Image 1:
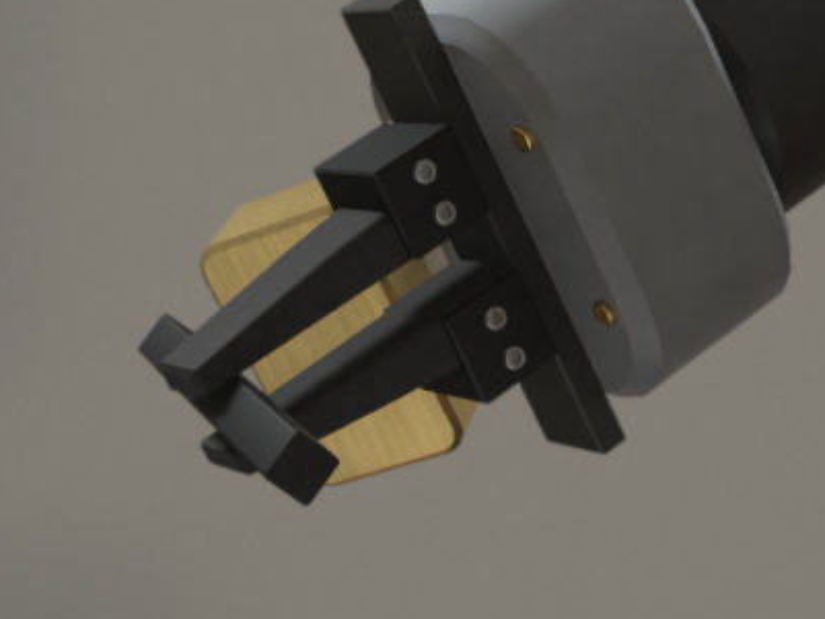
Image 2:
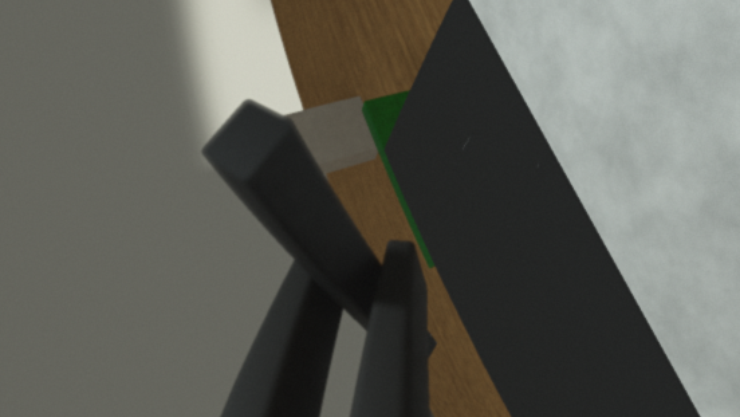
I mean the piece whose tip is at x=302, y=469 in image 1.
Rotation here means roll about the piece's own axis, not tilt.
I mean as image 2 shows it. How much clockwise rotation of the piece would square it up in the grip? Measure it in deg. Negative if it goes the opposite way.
-25.6
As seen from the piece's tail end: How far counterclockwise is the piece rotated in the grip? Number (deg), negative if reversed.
-25.6
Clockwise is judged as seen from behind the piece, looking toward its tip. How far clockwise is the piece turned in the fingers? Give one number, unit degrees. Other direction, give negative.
25.6
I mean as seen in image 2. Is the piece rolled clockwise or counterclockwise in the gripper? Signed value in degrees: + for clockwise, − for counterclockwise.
25.6
